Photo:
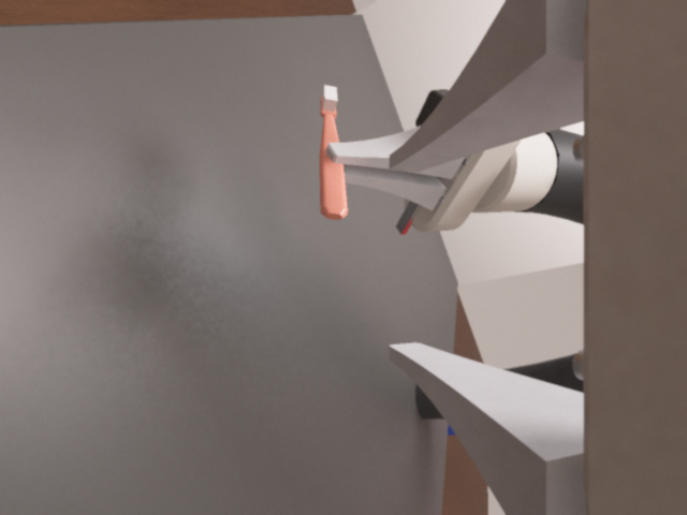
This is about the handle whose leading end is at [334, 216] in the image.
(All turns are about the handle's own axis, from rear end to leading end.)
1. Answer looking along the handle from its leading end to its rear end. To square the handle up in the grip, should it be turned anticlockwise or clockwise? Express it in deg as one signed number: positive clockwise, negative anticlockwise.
6

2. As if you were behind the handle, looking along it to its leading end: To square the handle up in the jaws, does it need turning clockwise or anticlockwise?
anticlockwise
